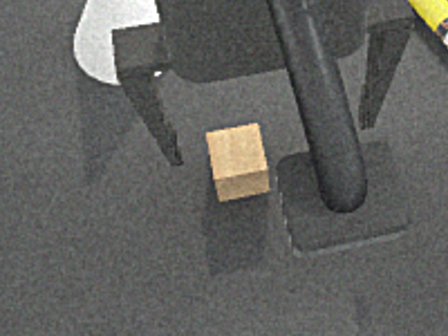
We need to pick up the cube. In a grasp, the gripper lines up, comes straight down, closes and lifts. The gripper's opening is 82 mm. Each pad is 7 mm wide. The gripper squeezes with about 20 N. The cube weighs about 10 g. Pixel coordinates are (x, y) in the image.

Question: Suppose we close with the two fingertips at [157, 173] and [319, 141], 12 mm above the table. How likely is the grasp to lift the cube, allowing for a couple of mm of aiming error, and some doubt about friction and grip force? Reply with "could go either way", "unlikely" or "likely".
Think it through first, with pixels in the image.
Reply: Way in: clear.
The fingers overlap it by 13 mm from their tips.
Width at the pads: 24 mm
Once gripped, the pads press on it head-on.
Weight: about 10 g
Center of mass: [238, 162], 3 mm horizontally from the middle of where it's gripped
The pads can hold that.
Answer: likely
